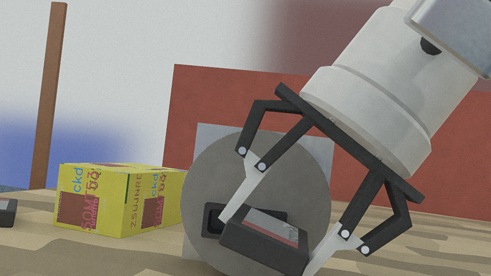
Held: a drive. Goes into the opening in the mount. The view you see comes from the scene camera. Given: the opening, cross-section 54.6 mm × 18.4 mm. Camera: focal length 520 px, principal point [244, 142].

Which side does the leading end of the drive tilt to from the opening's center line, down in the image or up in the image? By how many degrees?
Up, 1.3 degrees
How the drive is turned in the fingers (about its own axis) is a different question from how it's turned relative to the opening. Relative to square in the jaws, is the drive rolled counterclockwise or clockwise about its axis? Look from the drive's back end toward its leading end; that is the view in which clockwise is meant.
Counterclockwise
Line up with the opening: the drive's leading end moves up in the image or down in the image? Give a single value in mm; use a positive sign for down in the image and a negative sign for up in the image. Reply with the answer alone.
1
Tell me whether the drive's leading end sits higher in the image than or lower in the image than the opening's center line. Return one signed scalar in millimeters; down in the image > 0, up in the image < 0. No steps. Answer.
-1
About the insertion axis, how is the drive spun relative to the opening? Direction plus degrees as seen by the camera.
CW 16.6°
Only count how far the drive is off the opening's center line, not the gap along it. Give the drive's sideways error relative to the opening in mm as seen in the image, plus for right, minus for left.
+20 mm
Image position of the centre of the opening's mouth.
[244, 225]
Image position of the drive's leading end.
[270, 226]
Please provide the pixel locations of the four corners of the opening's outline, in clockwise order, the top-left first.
[209, 208], [281, 217], [278, 242], [206, 232]
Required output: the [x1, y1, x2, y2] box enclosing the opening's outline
[206, 208, 281, 242]
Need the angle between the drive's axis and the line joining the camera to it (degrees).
10.6 degrees
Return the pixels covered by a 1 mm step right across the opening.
1.3
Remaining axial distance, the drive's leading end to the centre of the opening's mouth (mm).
Hard to tell when looking along the axis: roughly 4 to 44 mm. A side view would help.
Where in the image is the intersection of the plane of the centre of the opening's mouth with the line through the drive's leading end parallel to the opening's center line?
[271, 224]
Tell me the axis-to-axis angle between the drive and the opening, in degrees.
2.6 degrees
